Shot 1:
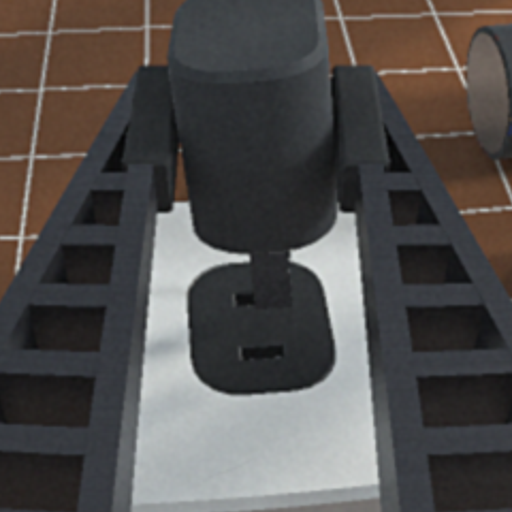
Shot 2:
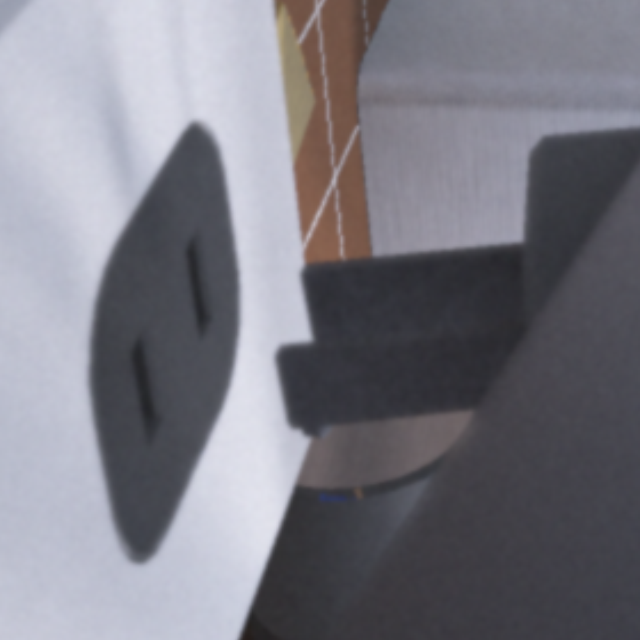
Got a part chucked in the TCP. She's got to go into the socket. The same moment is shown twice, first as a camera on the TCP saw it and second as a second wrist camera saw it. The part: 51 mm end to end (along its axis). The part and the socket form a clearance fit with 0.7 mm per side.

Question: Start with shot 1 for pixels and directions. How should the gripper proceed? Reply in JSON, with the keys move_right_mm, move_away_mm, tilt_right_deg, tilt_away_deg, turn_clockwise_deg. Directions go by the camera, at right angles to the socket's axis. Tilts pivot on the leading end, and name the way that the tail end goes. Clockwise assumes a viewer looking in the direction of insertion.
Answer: {"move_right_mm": -2.4, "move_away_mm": -3.0, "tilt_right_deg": 5, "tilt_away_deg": -6, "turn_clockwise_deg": -6}
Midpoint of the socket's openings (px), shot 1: (259, 323)
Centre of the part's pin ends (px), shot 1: (273, 282)
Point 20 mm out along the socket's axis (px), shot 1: (259, 244)
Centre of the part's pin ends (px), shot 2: (294, 343)
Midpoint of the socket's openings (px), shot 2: (174, 333)
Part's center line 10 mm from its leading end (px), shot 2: (429, 329)
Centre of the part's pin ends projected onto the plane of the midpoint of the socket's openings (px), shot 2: (190, 341)
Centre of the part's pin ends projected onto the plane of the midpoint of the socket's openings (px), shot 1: (273, 311)
